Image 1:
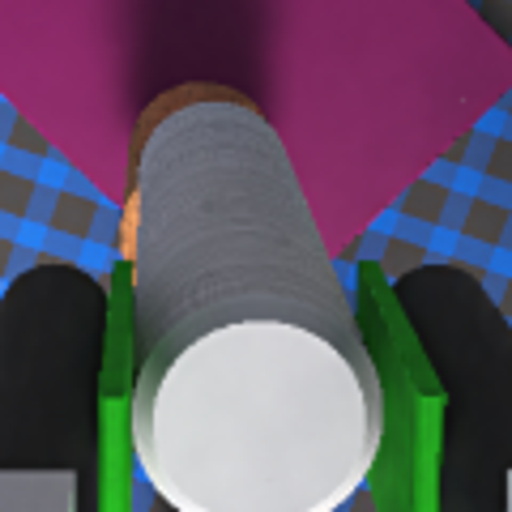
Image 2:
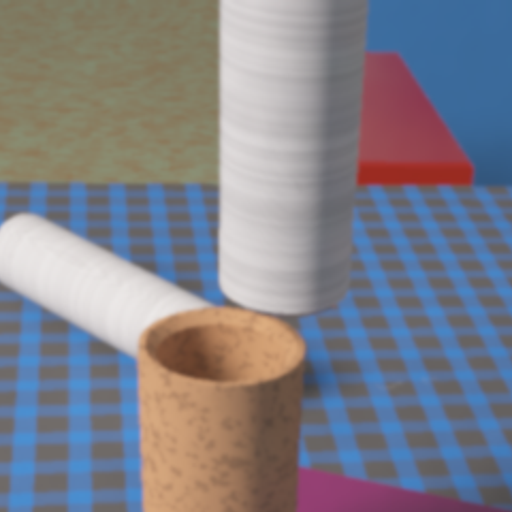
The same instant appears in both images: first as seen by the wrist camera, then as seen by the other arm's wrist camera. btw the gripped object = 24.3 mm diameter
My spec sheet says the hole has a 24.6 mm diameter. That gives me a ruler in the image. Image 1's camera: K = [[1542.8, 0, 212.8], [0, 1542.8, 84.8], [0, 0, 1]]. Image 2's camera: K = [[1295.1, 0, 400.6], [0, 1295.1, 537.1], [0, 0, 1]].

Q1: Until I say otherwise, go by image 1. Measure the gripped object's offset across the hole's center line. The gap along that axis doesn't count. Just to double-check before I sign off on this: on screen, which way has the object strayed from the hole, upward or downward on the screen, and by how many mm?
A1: Upward, 13 mm
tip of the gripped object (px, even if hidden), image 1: (213, 172)
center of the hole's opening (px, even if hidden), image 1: (212, 237)
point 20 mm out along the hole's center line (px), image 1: (217, 270)
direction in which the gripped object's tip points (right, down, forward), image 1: [-0.04, -0.17, 0.99]
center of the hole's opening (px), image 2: (221, 344)
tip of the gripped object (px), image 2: (284, 293)
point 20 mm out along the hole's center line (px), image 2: (222, 245)
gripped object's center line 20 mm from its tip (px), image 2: (288, 192)
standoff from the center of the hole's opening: 8 mm
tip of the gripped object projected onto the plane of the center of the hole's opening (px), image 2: (283, 332)
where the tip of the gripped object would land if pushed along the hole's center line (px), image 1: (212, 161)
